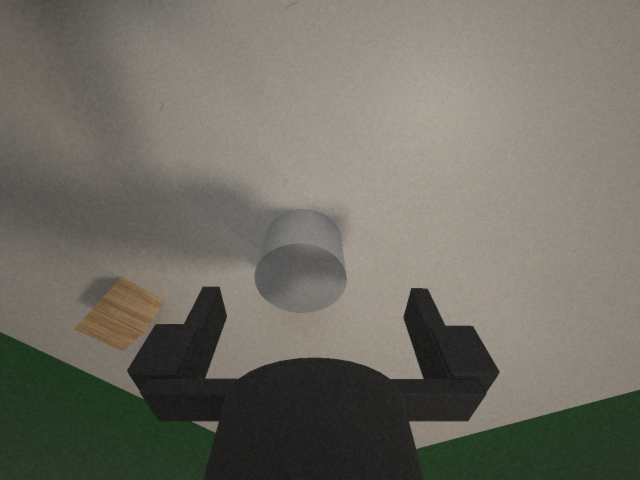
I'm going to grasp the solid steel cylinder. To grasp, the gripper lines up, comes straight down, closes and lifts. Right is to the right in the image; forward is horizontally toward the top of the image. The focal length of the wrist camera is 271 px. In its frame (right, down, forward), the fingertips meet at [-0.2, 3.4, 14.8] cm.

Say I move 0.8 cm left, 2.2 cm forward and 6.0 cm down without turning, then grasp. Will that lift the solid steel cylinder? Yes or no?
No
